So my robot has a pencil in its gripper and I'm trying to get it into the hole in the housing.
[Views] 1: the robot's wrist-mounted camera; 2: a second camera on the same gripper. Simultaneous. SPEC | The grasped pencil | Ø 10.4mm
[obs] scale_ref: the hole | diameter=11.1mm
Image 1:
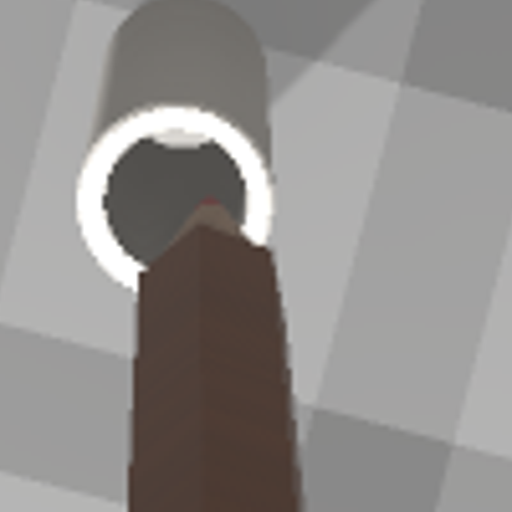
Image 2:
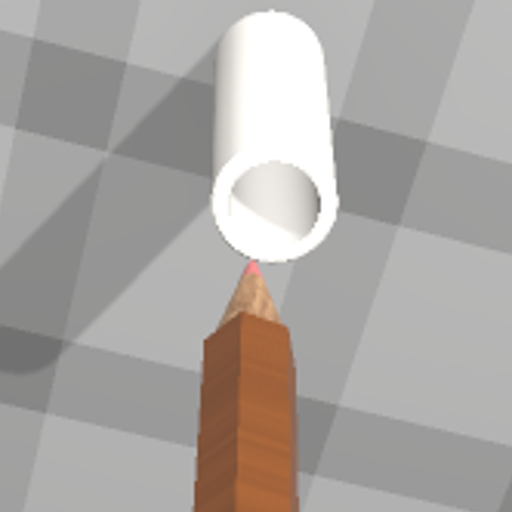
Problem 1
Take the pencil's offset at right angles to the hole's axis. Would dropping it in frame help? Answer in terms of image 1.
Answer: Yes
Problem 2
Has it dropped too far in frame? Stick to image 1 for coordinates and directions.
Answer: No
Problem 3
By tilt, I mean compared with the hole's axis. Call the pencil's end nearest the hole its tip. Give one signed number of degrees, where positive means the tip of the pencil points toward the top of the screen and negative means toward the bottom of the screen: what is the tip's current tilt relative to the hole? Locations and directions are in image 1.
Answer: 2
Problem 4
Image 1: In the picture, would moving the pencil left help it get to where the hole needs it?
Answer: Yes
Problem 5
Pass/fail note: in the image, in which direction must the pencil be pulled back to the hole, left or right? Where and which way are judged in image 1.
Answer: Left
